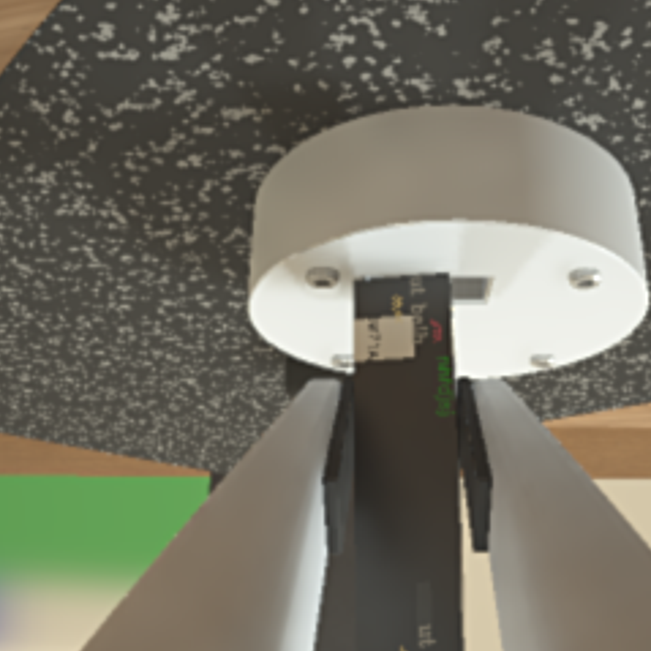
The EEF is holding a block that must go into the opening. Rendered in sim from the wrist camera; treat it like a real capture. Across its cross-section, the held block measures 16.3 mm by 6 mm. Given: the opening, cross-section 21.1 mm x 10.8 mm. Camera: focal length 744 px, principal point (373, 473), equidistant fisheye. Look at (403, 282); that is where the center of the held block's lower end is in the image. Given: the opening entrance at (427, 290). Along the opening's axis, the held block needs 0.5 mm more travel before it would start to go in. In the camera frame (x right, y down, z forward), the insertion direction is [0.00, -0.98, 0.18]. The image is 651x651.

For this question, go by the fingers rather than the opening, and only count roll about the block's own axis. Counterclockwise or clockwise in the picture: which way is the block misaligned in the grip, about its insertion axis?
counterclockwise
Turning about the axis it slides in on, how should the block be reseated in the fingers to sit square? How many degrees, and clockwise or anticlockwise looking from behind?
8 degrees clockwise
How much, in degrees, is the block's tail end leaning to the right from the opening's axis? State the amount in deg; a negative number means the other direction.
+1
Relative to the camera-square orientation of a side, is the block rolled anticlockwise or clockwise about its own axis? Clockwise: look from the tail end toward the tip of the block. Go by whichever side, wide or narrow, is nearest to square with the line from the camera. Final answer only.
anticlockwise
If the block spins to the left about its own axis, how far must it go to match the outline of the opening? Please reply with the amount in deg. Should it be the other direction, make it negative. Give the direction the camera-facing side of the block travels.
-8
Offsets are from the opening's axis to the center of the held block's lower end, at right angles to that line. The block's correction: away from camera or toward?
Away from the camera.
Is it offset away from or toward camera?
Toward
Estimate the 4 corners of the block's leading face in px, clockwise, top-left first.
(352, 279), (449, 271), (452, 286), (359, 293)
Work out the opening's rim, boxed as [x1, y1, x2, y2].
[365, 278, 490, 303]
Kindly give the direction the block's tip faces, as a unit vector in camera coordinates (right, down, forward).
[-0.01, -0.98, 0.18]
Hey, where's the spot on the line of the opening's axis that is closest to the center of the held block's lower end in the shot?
(427, 293)
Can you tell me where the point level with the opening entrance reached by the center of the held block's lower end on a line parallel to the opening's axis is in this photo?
(403, 280)
